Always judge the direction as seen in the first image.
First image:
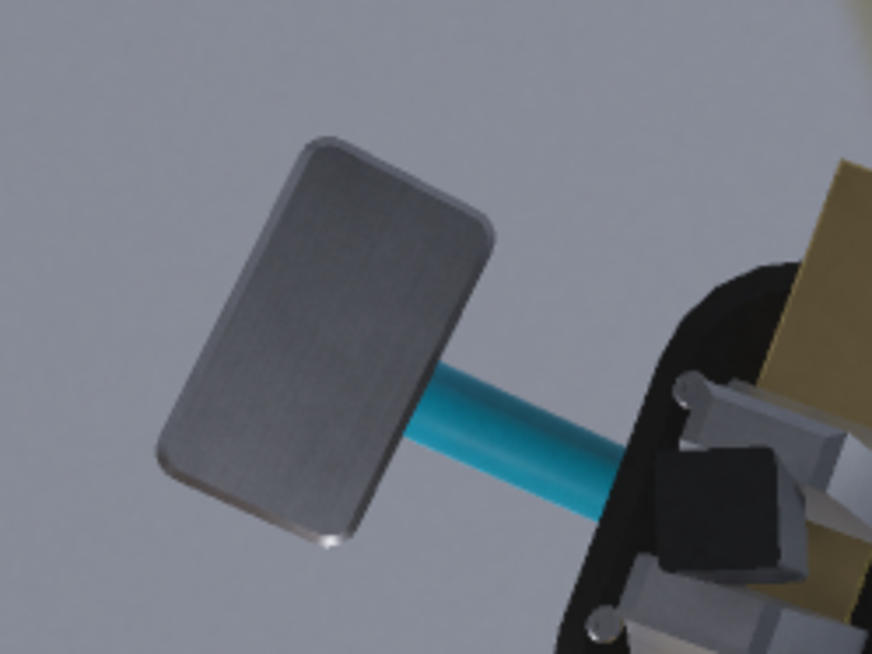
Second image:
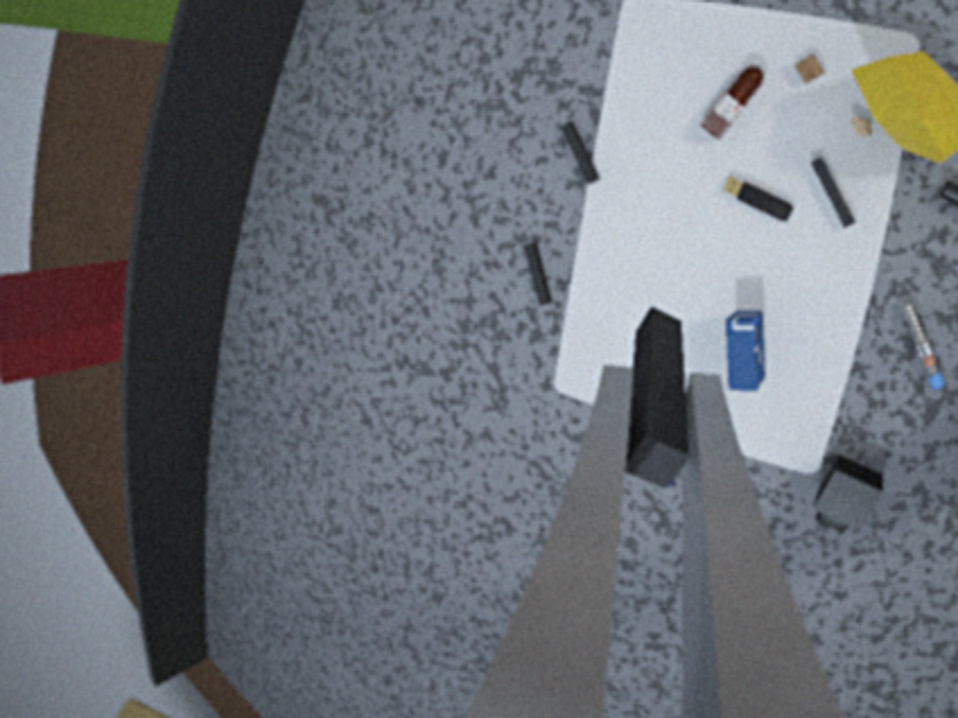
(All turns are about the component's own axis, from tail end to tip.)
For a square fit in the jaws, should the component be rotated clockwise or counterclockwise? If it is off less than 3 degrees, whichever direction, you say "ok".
clockwise
